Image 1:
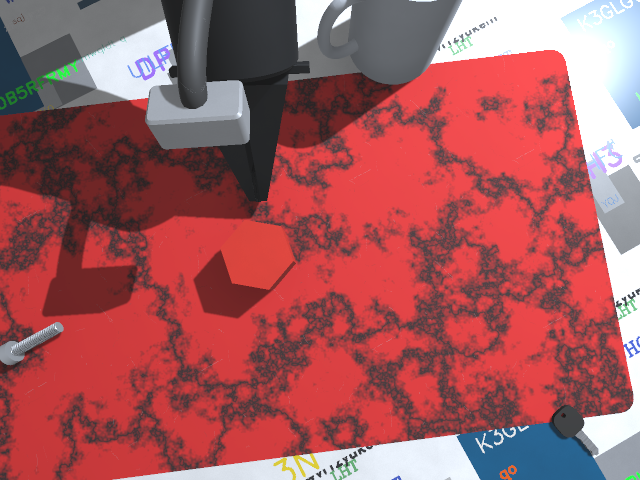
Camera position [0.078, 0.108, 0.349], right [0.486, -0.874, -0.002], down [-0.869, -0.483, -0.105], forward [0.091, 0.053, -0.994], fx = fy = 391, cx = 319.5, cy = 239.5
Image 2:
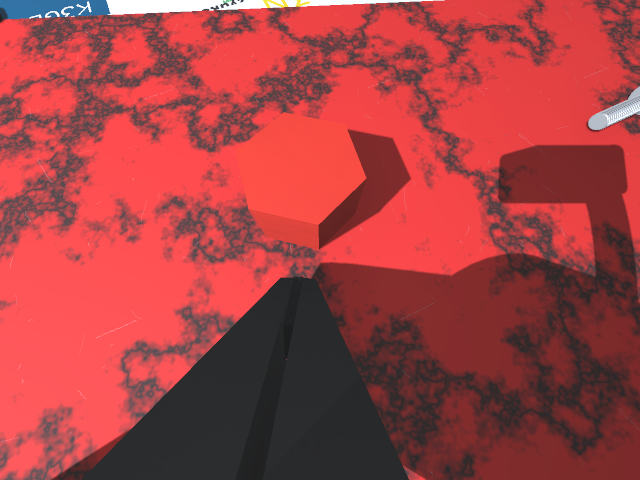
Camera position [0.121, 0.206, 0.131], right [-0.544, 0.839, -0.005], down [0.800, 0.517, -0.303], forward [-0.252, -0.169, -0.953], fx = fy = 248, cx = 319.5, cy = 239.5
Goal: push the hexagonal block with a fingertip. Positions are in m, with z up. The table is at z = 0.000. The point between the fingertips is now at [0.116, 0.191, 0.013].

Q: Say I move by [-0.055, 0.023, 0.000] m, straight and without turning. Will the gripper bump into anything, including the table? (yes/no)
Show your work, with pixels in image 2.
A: Path of the gripper's tip: [298, 291] to [397, 223]
Height above the table: 0.013 m to 0.013 m
Nothing is in the way.
Answer: no

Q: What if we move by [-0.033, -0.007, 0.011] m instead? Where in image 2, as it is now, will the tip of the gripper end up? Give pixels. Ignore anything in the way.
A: [325, 220]

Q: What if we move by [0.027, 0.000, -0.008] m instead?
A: [267, 342]
